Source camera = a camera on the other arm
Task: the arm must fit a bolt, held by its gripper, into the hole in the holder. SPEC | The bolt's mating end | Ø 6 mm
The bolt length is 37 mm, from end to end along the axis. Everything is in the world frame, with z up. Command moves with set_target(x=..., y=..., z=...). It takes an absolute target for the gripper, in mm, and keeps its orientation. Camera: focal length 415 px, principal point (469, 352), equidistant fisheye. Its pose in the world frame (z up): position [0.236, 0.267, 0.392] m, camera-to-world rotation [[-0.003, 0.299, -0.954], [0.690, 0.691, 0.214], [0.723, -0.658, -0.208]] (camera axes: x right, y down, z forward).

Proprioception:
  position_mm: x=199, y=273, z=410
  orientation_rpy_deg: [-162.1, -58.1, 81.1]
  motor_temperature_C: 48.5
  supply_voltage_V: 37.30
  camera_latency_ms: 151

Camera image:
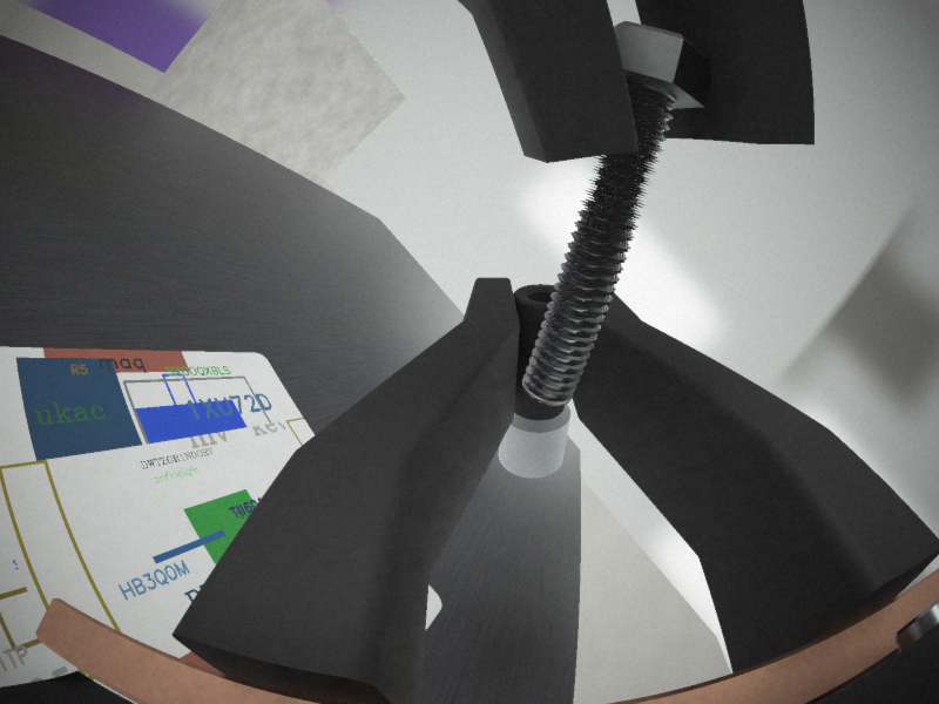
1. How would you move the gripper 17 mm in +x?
set_target(x=216, y=273, z=410)

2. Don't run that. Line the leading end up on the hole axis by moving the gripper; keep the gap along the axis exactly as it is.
set_target(x=168, y=272, z=418)

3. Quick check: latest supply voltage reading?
37.30 V
